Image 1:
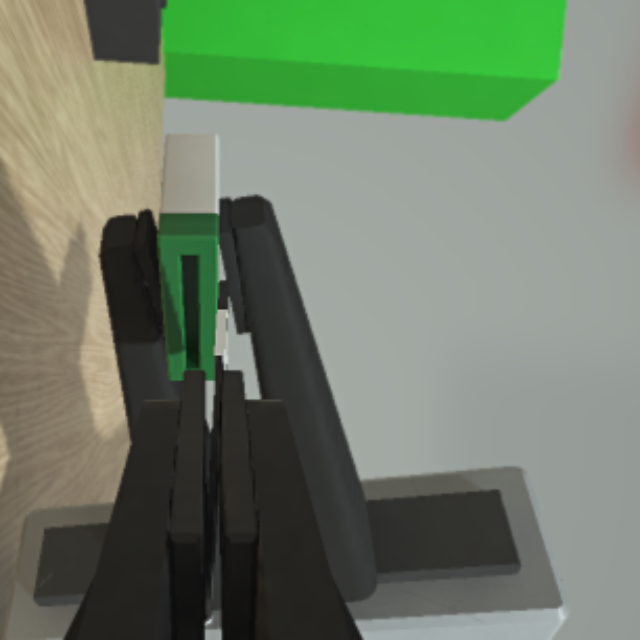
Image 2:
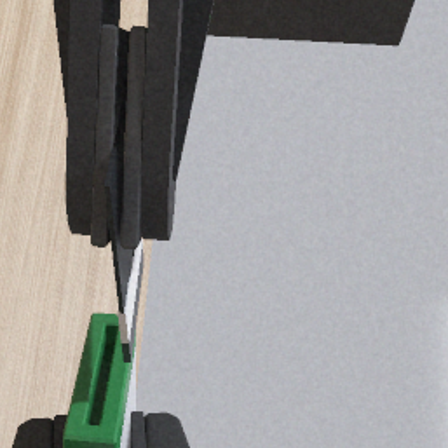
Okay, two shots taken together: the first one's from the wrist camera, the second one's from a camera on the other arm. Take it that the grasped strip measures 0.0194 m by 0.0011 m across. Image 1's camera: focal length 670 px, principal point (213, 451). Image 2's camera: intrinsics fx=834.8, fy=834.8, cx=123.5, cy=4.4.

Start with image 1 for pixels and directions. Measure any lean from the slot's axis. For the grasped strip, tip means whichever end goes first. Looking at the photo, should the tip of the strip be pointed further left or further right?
It should be pointed further left.
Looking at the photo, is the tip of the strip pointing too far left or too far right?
It's pointing too far right.
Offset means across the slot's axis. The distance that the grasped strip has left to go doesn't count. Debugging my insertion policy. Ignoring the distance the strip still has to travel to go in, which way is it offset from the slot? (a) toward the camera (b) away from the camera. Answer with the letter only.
a
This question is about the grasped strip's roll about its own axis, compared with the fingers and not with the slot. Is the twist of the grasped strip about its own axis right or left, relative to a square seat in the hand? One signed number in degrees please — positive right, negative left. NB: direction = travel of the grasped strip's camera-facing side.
0
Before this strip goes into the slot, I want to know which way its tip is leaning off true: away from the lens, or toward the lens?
Toward the lens
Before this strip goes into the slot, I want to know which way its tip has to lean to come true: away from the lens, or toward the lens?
Away from the lens
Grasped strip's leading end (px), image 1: (223, 333)
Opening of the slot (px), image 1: (190, 318)
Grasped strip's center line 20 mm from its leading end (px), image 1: (214, 482)
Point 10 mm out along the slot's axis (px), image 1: (189, 372)
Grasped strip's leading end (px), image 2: (134, 308)
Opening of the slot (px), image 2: (102, 369)
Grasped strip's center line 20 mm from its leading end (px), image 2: (123, 208)
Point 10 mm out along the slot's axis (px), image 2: (101, 315)
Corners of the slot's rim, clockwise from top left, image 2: (105, 323), (118, 324), (99, 424), (84, 422)
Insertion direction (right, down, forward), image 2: [0.00, 0.94, 0.33]
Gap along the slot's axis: 7.8 mm
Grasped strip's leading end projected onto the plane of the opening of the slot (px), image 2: (134, 350)
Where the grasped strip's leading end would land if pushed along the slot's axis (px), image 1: (222, 291)
